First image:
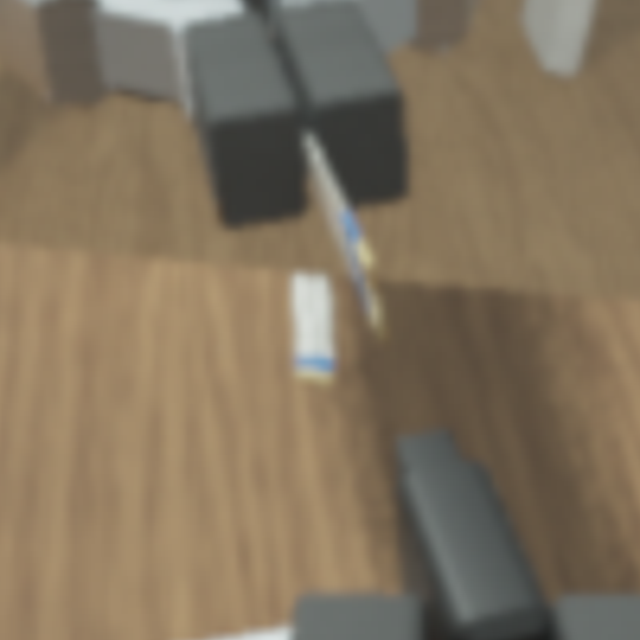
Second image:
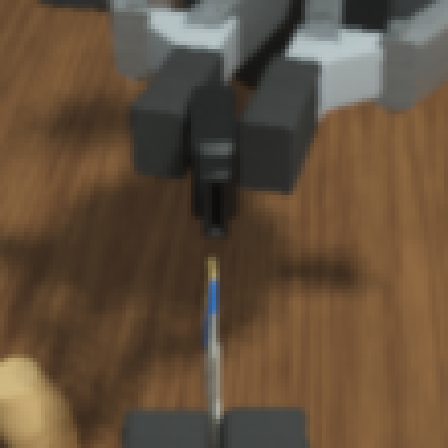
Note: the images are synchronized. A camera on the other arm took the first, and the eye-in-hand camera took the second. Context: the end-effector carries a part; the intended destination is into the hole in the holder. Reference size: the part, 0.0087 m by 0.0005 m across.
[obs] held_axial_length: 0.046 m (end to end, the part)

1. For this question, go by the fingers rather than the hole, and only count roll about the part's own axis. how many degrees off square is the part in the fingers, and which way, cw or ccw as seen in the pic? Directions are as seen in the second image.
6.9° cw
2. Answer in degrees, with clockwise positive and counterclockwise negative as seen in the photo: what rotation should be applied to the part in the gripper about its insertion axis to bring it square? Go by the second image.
-6.9°
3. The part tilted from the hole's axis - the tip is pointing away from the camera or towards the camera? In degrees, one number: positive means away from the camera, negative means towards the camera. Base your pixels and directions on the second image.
-2.5
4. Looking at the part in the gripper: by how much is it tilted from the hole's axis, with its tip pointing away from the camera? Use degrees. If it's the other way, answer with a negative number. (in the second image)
-2.5
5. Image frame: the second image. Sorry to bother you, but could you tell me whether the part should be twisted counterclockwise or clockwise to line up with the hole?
Counterclockwise
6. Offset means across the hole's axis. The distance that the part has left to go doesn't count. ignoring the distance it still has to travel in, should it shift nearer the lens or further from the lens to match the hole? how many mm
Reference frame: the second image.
further from the lens, 4.7 mm
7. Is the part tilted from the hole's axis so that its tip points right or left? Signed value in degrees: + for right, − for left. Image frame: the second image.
-0.8
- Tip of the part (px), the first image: x=377, y=303
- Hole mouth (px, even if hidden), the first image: x=424, y=491
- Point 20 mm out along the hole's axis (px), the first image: x=369, y=352
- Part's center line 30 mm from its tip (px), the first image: x=310, y=159
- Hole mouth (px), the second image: x=215, y=208
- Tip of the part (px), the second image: x=208, y=280
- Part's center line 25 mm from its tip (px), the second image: x=213, y=430
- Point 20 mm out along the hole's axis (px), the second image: x=217, y=300
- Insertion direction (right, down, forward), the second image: [0.02, -0.58, 0.82]
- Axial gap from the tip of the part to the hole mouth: 20.8 mm
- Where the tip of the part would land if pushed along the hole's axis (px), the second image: x=207, y=184
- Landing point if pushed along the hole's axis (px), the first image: x=436, y=444
